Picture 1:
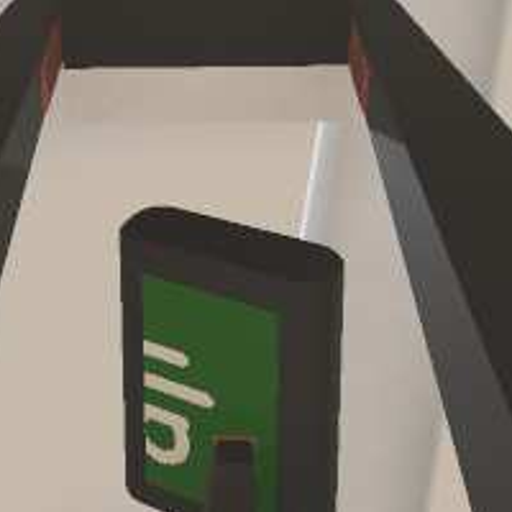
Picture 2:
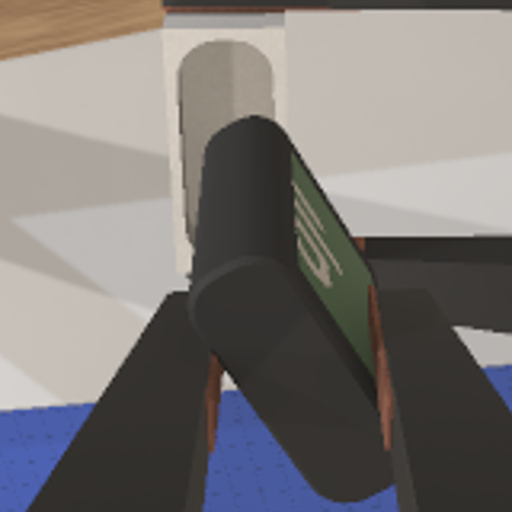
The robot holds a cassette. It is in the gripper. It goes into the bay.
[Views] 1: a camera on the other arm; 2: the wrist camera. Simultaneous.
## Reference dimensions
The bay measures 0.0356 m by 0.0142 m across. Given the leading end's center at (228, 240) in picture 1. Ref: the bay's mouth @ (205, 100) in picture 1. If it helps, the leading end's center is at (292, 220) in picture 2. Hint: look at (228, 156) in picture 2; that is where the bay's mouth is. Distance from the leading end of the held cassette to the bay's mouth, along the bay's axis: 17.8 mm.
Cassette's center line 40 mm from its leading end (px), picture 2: (301, 367)
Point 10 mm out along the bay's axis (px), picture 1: (205, 163)
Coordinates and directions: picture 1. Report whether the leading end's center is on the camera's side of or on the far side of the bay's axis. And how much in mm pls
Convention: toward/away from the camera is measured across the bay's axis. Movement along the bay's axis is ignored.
Camera's side, 9.0 mm
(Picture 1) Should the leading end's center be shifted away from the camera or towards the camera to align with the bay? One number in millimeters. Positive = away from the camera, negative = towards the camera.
9.0
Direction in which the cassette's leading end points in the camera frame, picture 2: [-0.04, -0.45, 0.89]
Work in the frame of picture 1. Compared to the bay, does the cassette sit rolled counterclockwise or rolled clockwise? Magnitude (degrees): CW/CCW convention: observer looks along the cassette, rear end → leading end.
Counterclockwise, 30°
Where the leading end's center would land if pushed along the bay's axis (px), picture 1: (228, 123)
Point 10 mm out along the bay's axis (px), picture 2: (227, 181)
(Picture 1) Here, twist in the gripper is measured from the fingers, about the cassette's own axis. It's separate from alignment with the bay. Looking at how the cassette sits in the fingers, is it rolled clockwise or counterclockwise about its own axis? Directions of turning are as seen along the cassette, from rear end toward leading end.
Counterclockwise
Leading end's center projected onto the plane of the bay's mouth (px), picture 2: (289, 173)
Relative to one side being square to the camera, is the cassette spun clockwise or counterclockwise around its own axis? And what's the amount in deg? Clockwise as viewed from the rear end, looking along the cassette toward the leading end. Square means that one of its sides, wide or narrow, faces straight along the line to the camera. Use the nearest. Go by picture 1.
Counterclockwise, 27°
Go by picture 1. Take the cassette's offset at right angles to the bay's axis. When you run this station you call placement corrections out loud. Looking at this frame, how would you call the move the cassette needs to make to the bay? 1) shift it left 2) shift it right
1
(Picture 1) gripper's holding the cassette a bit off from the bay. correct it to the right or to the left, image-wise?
to the left
